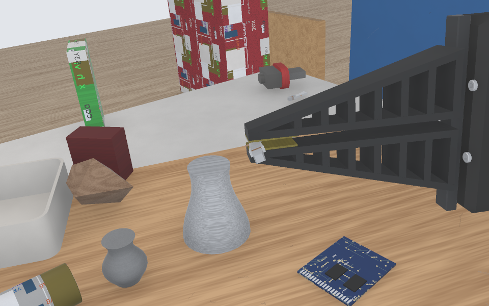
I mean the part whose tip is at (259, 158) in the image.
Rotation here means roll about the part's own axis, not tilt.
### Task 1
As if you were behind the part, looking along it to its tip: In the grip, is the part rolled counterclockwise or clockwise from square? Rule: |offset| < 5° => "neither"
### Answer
Clockwise

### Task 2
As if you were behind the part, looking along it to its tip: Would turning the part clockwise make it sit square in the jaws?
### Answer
No

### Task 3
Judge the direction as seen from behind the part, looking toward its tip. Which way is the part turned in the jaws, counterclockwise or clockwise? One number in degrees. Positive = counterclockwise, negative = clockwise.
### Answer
-17
